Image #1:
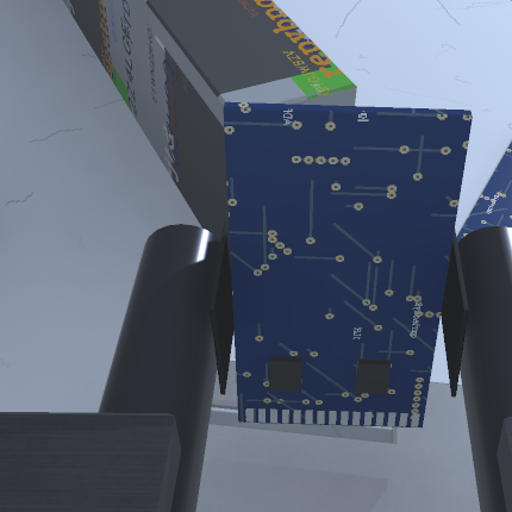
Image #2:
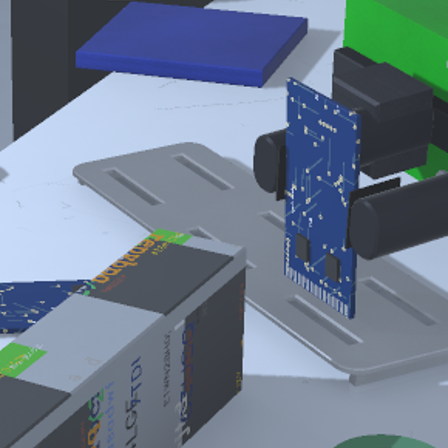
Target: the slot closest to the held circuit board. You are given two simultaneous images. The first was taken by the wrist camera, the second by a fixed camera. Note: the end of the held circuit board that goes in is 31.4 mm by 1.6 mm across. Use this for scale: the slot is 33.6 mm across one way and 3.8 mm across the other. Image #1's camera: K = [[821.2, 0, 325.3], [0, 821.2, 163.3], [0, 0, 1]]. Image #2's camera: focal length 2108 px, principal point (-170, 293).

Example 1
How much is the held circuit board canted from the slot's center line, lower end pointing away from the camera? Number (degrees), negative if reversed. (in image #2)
4.1

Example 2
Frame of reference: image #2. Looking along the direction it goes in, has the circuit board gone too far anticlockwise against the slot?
Yes

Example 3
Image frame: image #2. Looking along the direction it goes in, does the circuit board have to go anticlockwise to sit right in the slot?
No

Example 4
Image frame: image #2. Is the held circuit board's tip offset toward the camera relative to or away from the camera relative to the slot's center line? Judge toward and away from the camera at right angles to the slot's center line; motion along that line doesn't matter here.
away

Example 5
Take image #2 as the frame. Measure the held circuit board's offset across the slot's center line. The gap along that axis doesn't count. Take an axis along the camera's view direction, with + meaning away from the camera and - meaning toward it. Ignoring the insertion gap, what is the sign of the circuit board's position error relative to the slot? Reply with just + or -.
+
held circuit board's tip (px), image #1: (330, 421)
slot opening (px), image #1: (298, 420)
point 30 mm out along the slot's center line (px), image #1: (309, 309)
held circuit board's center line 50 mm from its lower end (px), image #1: (343, 191)
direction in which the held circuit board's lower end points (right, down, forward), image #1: [-0.03, 0.81, 0.59]
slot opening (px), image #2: (321, 318)
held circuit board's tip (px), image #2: (318, 296)
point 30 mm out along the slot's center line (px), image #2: (326, 223)
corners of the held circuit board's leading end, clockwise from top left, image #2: (284, 275), (288, 273), (354, 318), (350, 320)
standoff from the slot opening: 4 mm
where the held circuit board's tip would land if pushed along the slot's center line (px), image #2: (318, 309)
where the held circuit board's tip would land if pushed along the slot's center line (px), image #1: (328, 435)

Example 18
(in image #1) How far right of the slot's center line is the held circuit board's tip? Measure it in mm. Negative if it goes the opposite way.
6

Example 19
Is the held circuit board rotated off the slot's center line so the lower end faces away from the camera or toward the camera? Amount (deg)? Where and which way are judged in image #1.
toward, 3.4 degrees

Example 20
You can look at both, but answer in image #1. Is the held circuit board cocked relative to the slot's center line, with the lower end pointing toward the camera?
yes
